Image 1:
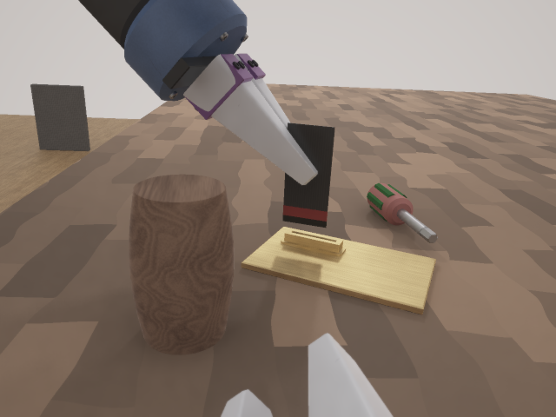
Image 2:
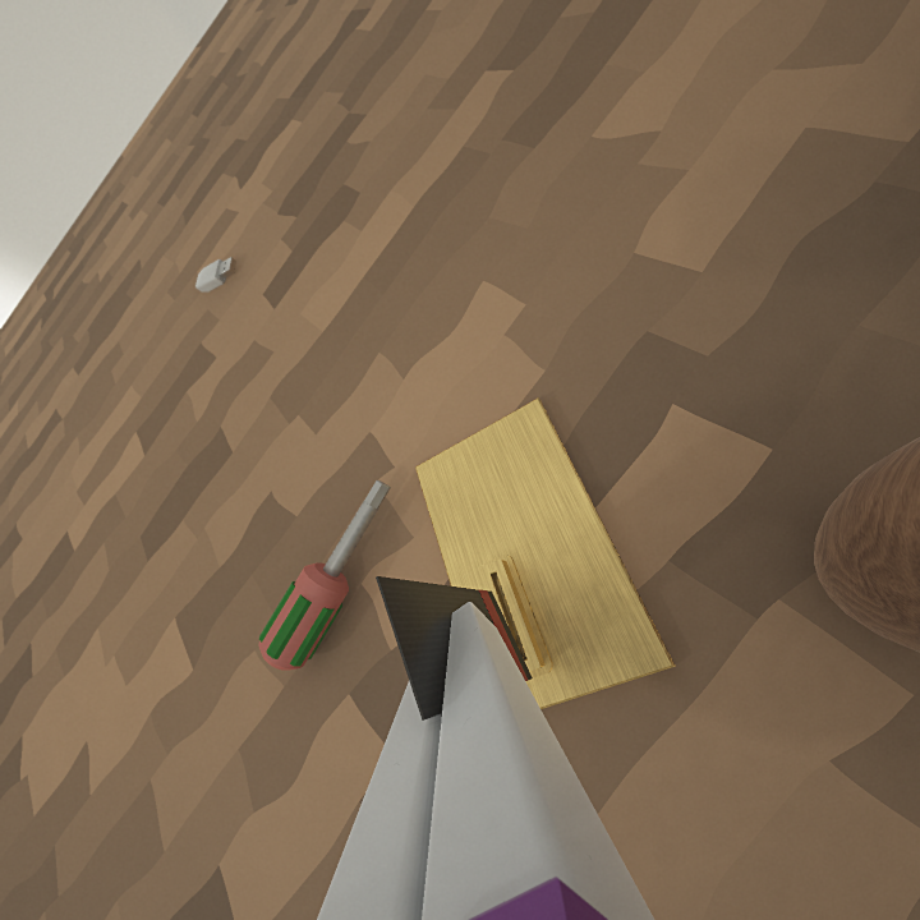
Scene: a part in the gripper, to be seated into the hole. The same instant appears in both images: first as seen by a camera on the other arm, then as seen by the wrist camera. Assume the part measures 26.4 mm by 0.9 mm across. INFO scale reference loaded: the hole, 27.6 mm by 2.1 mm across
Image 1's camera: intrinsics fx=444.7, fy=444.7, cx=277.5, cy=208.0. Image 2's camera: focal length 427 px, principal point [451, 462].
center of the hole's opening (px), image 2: [507, 614]
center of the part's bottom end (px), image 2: [510, 633]
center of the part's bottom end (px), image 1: [304, 224]
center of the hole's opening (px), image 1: [313, 236]
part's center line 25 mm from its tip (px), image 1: [306, 183]
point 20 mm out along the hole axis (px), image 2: [481, 614]
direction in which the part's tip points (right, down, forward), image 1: [-0.04, 0.94, 0.35]
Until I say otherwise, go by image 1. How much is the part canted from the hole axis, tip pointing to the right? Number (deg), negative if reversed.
0
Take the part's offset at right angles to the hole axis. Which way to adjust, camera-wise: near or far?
Near.
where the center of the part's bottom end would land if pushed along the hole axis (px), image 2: [517, 632]
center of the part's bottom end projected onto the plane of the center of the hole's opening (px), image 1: [303, 234]
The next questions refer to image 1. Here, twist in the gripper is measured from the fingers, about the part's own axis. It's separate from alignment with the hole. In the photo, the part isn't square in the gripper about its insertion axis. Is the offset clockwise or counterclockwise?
Clockwise
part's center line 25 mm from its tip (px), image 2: [474, 636]
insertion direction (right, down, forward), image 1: [-0.04, 0.94, 0.35]
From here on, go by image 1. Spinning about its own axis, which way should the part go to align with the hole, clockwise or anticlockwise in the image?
It should go clockwise.
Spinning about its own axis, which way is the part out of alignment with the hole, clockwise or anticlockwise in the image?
It's out anticlockwise.
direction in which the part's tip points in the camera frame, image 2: [0.46, 0.30, 0.83]
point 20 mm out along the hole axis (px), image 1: [316, 204]
